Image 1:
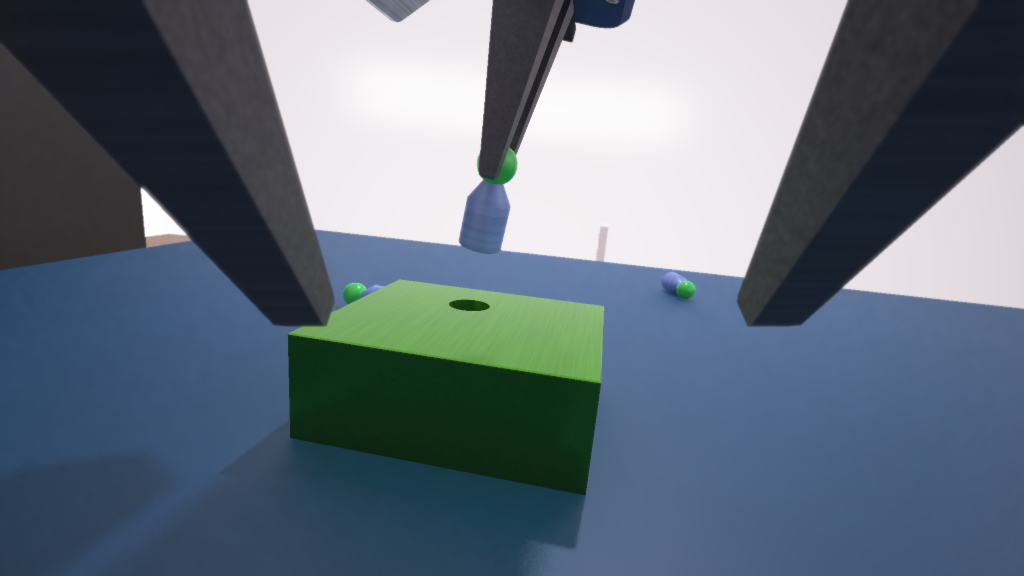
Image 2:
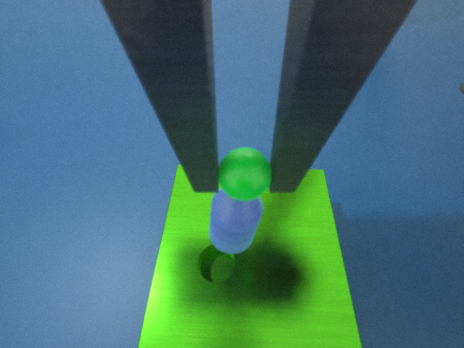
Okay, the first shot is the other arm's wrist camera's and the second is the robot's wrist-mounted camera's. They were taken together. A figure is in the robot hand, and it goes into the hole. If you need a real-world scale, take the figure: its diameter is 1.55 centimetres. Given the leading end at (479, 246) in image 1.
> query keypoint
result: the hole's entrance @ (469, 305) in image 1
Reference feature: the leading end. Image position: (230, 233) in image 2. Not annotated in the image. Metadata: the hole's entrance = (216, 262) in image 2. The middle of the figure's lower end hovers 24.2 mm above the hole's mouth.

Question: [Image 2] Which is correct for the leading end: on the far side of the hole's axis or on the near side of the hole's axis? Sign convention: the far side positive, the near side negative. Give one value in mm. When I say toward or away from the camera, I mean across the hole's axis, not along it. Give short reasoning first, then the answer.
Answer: Image 2: leading end at (230, 233), hole at (216, 262)
Image 1: leading end at (479, 246), hole at (469, 305)
Let g be the gap along the axis, d the offset away from image 2's camera, and s the offset to the right in image 2
s ≈ 6.5 mm
In image 2 it looks 8.1 mm out along the axis: 0.26 g + 0.96 d - 0.11 s = 8.1
In image 1 it looks 21.4 mm out along the axis: 0.96 g - 0.03 d - 0.27 s = 21.4
Solving: g = 24.2 mm, d = 2.6 mm
Answer: 2.6
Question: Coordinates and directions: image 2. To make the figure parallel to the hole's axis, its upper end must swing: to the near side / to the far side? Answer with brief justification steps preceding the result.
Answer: Leading end at (230, 233)
30 mm back along its center line: (244, 173)
If it were straight, that would be at (230, 188)
The difference has a component of 14.9 px to the far side
At about 3.35 px/mm, that's 14.9 / 3.35 = 4.4 mm
Its upper end leans asin(4.4 / 30) = 8° that way, so its leading end points to the near side
Answer: near side
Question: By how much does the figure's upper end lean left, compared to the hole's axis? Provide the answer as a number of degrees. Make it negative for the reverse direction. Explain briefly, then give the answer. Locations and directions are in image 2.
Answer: Leading end at (230, 233)
30 mm back along its center line: (244, 173)
If it were straight, that would be at (230, 188)
The difference has a component of 16.6 px right
At about 3.96 px/mm, that's 16.6 / 3.96 = 4.2 mm
Its upper end leans asin(4.2 / 30) = 8° that way, so its leading end points left
Answer: -8
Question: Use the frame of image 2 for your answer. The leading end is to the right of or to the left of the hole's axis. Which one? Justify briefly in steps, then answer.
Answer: Leading end at (230, 233), hole at (216, 262)
Gap along the axis ≈ 24.2 mm
Pushed straight in, it lands at (231, 253)
Its miss has a component of 15.3 px right
Scale that way ≈ 2.35 px/mm
Offset = 15.3 / 2.35 = 6.5 mm
Answer: right
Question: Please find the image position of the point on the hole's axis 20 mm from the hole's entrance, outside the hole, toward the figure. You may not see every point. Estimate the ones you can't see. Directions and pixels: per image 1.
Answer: (472, 254)
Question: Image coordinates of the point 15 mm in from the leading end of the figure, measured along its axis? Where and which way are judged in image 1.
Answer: (488, 206)
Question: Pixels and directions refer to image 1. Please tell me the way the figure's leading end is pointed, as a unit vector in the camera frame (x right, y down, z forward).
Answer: [-0.23, 0.90, 0.37]
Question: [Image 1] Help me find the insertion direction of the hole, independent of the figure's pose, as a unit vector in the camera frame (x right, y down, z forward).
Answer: [-0.08, 0.97, 0.23]
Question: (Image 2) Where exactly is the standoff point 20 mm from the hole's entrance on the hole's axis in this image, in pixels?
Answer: (213, 247)
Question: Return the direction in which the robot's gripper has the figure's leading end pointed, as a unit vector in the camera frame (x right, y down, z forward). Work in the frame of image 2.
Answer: [-0.12, 0.69, 0.71]
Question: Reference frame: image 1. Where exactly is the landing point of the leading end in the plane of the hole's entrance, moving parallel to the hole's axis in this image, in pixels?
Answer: (474, 310)
